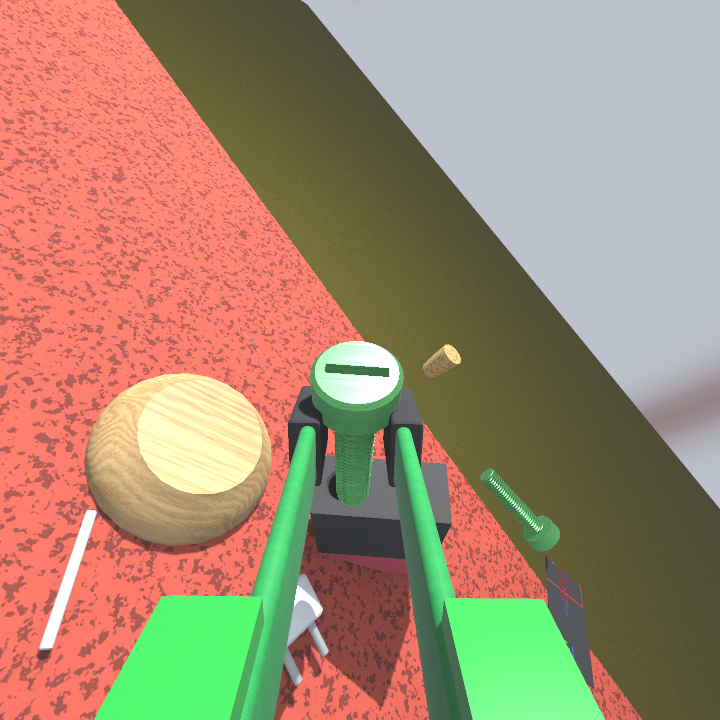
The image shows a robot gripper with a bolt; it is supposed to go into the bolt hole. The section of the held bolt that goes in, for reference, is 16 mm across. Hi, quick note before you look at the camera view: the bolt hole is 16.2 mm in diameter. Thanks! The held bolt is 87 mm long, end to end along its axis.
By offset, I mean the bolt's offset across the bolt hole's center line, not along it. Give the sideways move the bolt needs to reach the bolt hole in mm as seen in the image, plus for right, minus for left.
-4.9 mm
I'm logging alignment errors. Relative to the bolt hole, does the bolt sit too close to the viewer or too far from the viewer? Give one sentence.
It sits too close to the viewer.
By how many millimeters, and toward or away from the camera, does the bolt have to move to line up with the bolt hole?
12.8 mm away from the camera.
